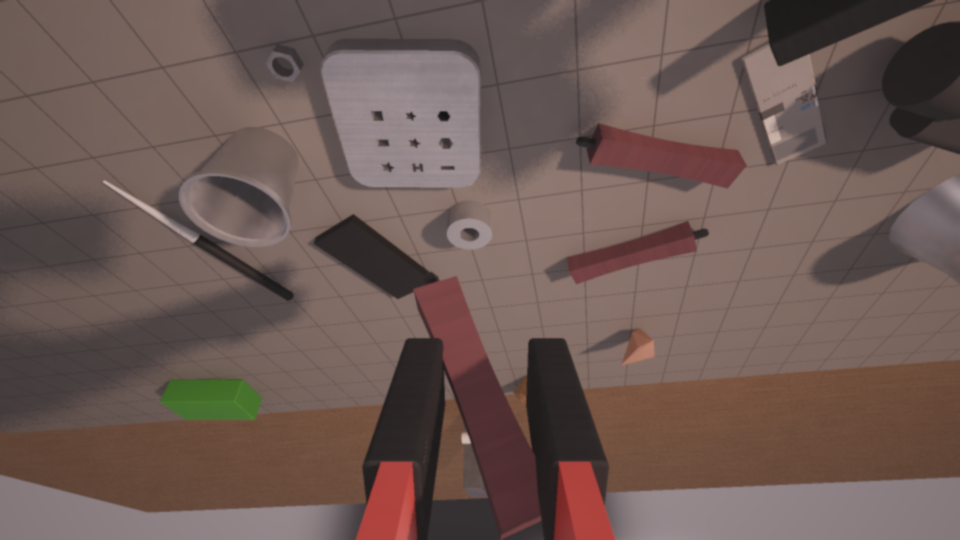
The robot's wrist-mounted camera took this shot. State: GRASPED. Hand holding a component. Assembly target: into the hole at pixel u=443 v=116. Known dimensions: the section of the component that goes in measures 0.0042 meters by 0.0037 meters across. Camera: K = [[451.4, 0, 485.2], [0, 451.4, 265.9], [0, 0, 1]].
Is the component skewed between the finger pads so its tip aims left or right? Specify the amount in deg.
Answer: 22 degrees left
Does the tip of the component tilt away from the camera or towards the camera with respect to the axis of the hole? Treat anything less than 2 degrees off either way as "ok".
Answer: away
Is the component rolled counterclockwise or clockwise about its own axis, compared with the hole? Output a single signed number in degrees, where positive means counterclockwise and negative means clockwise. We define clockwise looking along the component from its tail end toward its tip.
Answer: 0
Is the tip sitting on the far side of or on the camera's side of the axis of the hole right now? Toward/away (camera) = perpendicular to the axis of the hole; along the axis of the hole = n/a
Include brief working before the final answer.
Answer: Tip at (429, 274), hole at (443, 116)
Gap along the axis ≈ 63.7 mm
Pushed straight in, it lands at (442, 140)
Its miss has a component of 23.7 px away from the camera
Scale that way ≈ 2.34 px/mm
Offset = 23.7 / 2.34 = 10.1 mm
Answer: far side
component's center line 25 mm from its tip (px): (458, 346)
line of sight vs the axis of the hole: 33 degrees
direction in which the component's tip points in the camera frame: [-0.37, -0.72, 0.58]
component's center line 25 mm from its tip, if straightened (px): (421, 353)
